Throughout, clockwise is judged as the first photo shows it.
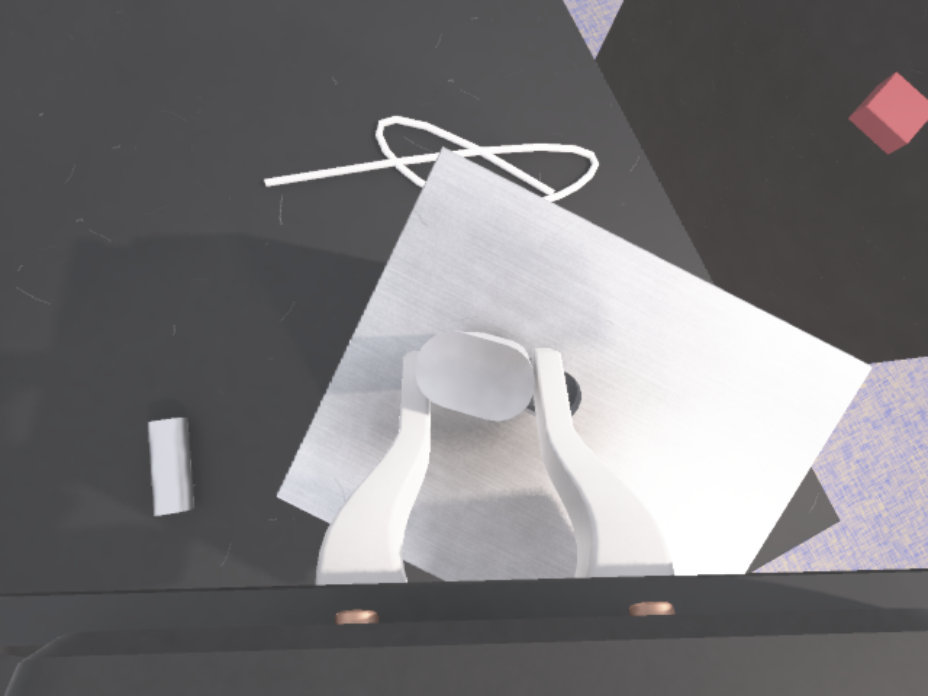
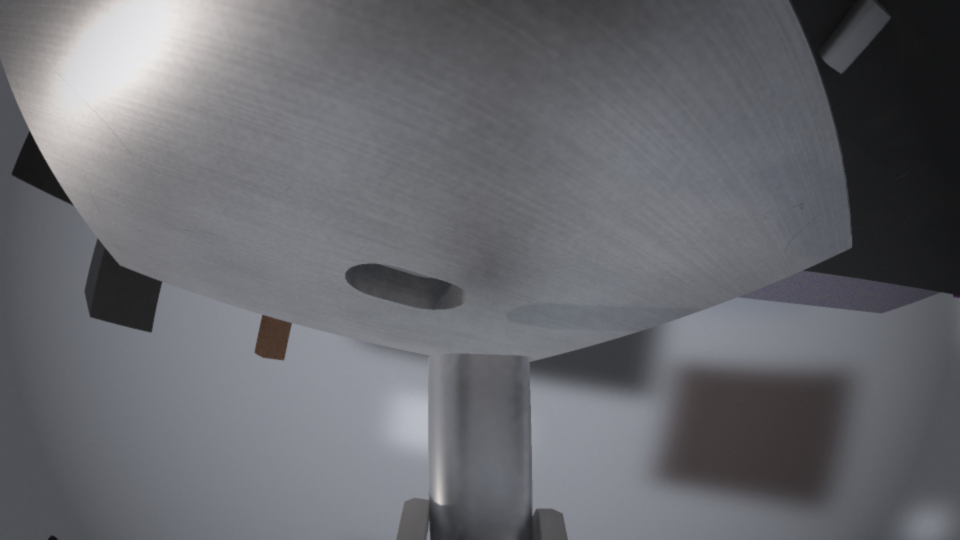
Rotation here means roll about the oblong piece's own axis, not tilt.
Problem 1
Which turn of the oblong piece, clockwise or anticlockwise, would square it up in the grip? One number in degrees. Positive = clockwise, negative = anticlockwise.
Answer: -17
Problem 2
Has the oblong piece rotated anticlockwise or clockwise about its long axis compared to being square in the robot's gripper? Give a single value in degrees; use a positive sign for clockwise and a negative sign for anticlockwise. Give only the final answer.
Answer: 17
